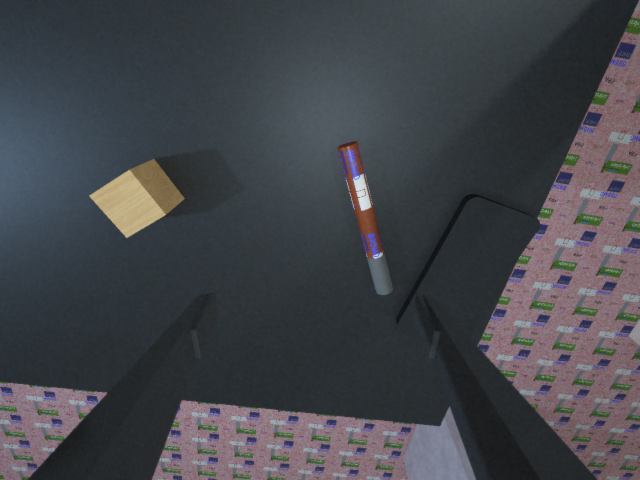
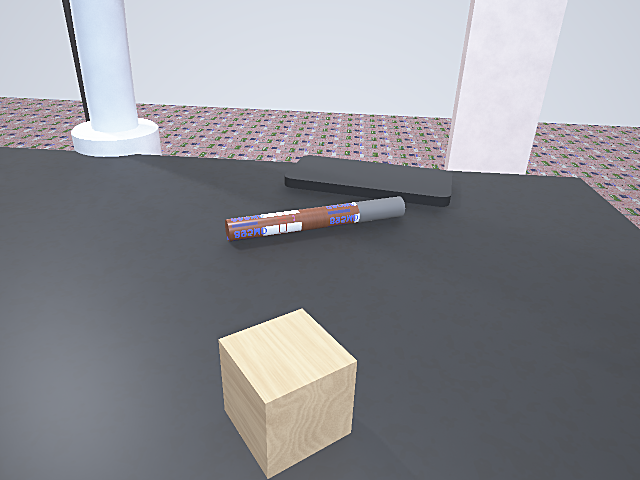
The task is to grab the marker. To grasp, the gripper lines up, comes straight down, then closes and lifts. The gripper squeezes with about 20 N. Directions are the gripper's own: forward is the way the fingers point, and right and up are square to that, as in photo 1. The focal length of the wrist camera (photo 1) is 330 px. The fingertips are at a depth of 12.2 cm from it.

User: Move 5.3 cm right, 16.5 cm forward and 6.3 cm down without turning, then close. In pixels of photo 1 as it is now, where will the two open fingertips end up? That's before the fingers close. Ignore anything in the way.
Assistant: (334, 252) and (414, 252)

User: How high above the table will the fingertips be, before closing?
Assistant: 0.6 cm

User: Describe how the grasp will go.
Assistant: It's held firmly, and lifts cleanly.

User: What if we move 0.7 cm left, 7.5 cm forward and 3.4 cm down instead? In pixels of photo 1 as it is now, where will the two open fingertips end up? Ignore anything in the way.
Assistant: (244, 277) and (362, 278)

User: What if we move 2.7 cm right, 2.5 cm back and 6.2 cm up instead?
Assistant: (276, 143) and (599, 146)

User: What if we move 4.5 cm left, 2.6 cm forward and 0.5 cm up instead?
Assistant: (127, 259) and (296, 260)

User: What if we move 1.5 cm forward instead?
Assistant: (226, 283) and (404, 284)
